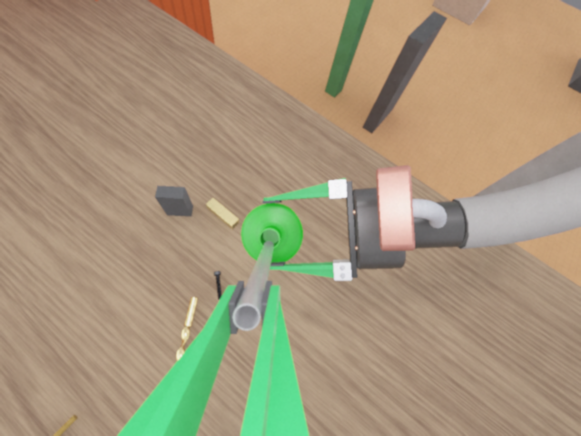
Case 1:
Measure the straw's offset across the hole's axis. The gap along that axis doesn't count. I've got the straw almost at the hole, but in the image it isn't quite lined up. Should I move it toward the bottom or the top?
top
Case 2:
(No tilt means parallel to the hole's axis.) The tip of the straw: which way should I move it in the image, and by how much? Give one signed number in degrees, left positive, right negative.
-1.6°
